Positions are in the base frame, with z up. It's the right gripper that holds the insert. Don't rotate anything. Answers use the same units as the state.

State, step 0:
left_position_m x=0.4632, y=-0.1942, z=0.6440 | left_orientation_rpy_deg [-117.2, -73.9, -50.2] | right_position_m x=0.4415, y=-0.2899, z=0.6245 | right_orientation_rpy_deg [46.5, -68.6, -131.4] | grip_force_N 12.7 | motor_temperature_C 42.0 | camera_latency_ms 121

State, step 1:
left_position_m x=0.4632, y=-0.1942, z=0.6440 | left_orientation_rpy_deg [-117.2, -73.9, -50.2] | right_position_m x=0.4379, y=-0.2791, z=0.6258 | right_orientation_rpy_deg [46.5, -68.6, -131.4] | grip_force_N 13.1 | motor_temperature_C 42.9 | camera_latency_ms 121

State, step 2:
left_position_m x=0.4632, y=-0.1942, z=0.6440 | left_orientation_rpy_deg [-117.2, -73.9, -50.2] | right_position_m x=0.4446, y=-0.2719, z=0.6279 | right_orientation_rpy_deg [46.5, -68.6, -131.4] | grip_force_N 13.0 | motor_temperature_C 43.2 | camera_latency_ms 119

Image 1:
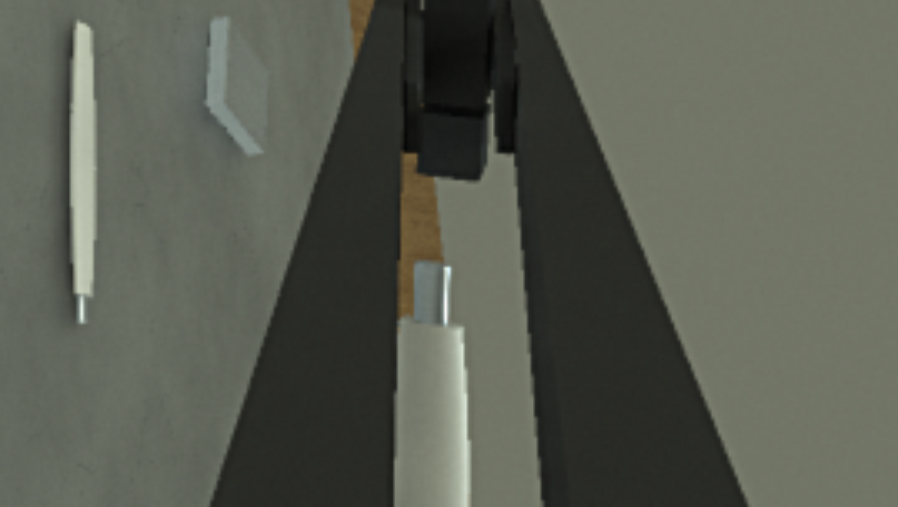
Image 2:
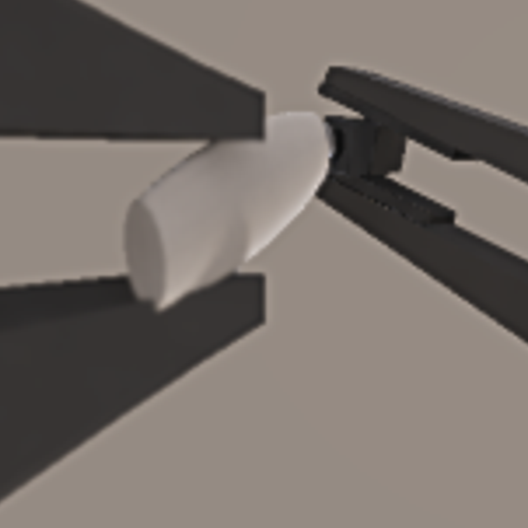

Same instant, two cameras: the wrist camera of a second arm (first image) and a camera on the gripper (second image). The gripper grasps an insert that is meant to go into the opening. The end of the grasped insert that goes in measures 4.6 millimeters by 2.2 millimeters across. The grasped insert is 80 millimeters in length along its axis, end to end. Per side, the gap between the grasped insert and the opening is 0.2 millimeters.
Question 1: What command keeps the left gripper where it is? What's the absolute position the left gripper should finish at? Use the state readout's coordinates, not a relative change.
x=0.4632, y=-0.1942, z=0.6440

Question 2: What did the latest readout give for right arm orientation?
[46.5, -68.6, -131.4]
